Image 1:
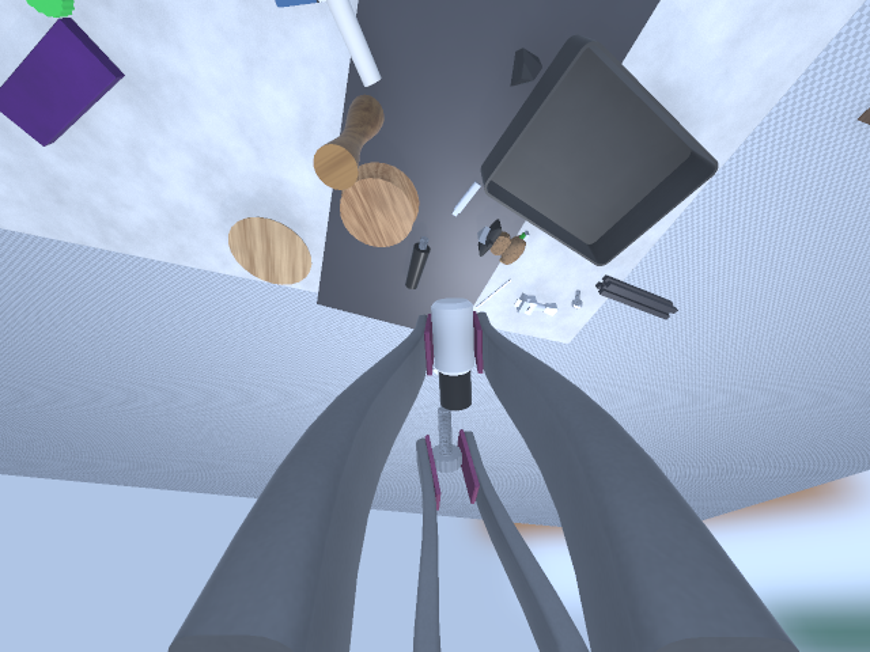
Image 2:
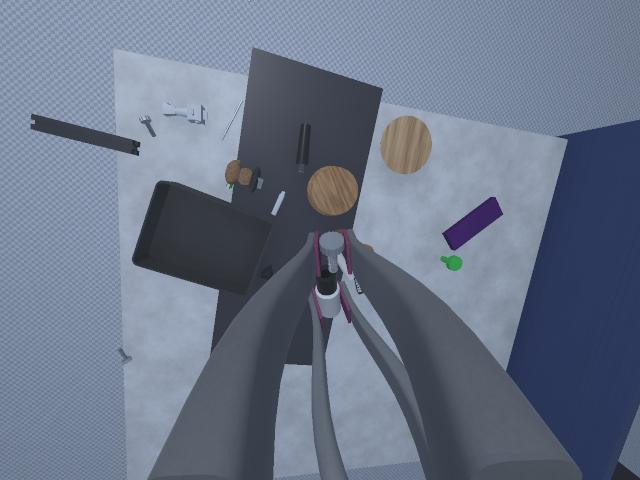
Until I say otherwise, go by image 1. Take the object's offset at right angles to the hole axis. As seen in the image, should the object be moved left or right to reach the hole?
Right

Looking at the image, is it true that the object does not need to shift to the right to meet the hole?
No

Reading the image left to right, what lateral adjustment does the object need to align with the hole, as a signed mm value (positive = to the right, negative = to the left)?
+5.2 mm
